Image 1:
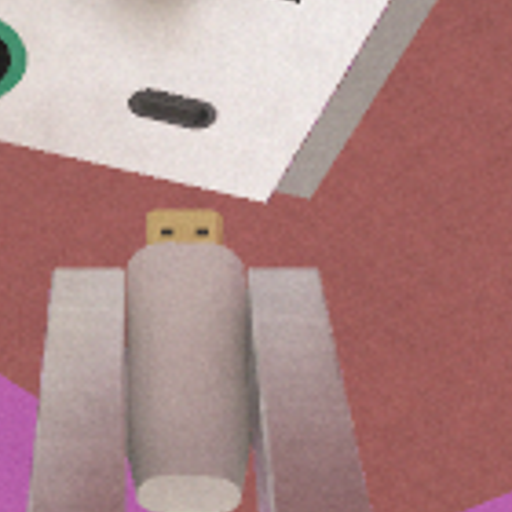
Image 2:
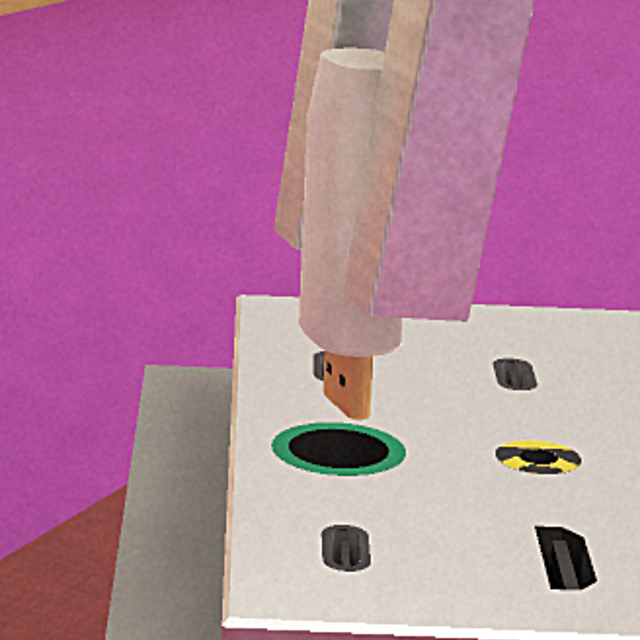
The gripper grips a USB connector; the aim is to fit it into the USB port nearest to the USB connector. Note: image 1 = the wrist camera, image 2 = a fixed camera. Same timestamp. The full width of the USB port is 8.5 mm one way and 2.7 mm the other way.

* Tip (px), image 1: x=184, y=216
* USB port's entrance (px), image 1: x=172, y=109
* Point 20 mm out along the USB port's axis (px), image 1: x=178, y=244
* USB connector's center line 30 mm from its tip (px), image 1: x=187, y=455
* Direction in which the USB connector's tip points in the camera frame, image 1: [0.05, -0.69, 0.72]
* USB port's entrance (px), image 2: x=345, y=547
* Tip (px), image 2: x=346, y=406
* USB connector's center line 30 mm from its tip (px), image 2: x=360, y=104
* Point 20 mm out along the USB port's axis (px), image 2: x=354, y=356
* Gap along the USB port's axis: 15.3 mm
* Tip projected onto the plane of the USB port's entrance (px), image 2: x=339, y=552
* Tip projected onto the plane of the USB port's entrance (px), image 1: x=180, y=115
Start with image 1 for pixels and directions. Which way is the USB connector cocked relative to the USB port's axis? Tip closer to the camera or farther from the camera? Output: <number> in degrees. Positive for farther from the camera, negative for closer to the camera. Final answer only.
1
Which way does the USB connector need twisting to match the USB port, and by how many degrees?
Clockwise, 19°
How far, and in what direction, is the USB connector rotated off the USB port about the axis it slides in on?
19 degrees counterclockwise
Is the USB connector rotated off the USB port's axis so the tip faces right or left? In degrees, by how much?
Right, 1 deg
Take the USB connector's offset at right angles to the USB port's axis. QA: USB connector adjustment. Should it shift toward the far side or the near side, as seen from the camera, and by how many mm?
Near side, 1.0 mm
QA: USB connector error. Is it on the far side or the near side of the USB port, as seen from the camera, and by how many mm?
Far side, 1.0 mm
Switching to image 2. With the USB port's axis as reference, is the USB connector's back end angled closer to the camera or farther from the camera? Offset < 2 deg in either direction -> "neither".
neither
